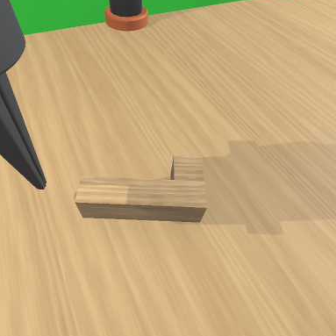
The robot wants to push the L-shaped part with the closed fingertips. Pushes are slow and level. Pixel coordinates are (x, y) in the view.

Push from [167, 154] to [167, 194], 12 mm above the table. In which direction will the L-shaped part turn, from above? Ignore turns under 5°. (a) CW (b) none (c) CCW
a
